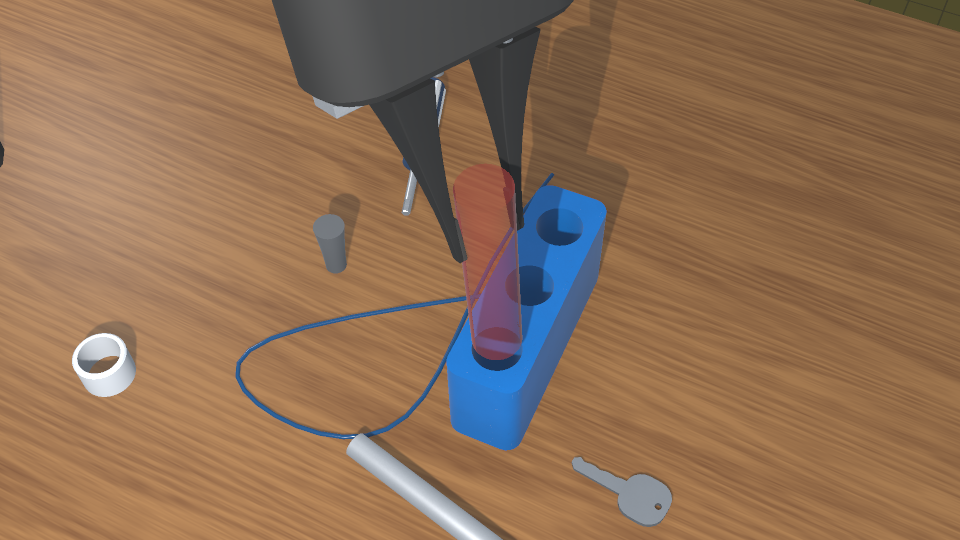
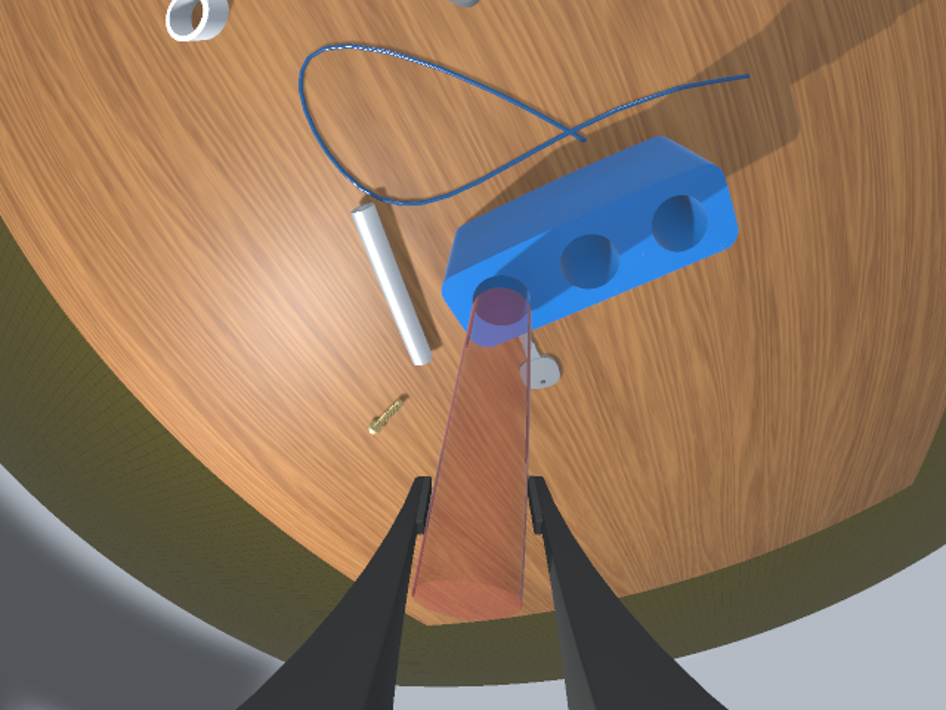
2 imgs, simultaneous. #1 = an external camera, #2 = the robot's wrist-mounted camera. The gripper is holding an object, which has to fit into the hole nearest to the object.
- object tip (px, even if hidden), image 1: (497,338)
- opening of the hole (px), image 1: (497,348)
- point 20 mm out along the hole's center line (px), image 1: (497,328)
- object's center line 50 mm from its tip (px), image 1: (492,288)
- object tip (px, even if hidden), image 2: (501,312)
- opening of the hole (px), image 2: (501,301)
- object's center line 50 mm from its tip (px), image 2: (493,385)
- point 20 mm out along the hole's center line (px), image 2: (501,324)
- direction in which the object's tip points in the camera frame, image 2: [0.10, -0.59, 0.80]
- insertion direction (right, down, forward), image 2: [0.04, -0.60, 0.80]
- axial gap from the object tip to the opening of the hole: 10 mm
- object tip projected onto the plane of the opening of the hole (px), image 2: (501,301)
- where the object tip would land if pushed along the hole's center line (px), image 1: (497,348)
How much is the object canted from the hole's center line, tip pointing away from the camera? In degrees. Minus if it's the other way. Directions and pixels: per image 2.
0
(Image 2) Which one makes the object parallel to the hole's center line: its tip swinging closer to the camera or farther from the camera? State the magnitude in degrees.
0°
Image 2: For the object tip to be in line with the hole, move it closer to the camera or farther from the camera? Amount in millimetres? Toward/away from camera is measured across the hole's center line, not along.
0 mm
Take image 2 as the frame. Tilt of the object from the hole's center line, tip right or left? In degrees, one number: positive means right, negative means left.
3
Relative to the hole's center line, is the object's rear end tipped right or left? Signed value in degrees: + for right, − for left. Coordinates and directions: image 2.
-3
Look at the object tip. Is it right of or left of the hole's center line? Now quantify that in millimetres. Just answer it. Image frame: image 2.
0 mm
